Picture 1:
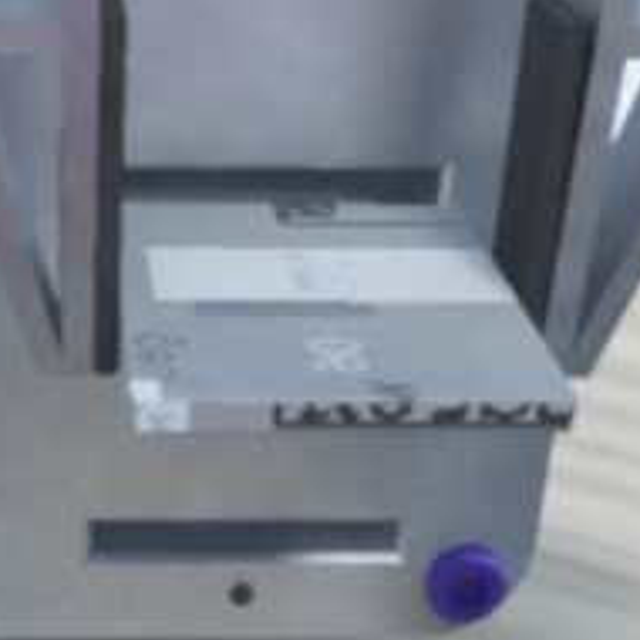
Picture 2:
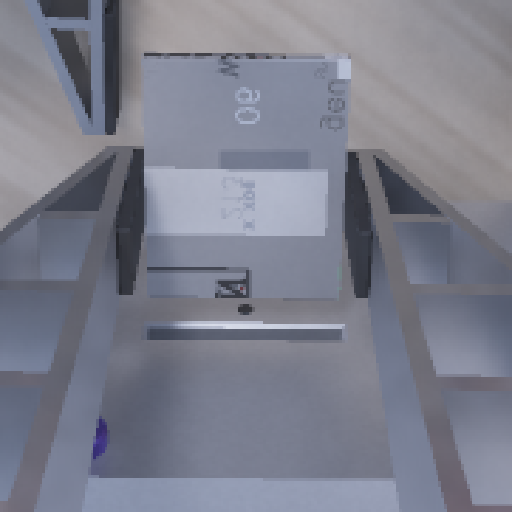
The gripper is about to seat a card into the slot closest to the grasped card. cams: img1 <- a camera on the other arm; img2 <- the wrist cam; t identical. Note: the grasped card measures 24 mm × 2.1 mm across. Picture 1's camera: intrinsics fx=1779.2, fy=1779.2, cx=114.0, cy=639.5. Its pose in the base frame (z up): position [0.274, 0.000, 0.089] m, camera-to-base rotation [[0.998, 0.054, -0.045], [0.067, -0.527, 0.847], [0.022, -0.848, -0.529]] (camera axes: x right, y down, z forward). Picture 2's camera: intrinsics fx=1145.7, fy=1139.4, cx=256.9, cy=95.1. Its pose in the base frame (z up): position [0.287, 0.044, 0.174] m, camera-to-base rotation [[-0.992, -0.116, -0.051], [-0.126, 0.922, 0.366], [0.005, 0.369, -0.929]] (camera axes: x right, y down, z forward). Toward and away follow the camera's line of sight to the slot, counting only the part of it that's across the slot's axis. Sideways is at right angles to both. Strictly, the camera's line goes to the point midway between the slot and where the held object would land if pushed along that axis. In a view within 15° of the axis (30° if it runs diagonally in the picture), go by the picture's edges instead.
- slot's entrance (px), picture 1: x=269, y=190
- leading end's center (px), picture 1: x=281, y=217
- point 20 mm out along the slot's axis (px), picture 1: x=307, y=292
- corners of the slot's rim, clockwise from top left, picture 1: x=95, y=168, x=444, y=170, x=439, y=212, x=94, y=209
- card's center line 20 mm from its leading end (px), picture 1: x=323, y=330
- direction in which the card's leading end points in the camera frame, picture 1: [-0.05, -0.53, 0.84]
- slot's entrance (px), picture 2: x=245, y=331
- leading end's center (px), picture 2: x=243, y=294
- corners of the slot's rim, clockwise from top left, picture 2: x=148, y=324, x=341, y=325, x=343, y=339, x=146, y=337
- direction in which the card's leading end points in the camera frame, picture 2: [-0.02, 0.93, 0.37]
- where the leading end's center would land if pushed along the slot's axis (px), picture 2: x=243, y=330
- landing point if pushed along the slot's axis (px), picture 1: x=272, y=193

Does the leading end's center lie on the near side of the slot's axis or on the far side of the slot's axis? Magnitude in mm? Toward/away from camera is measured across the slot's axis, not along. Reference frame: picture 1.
0.3 mm to the far side

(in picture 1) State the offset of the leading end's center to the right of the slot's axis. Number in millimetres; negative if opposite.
0.1
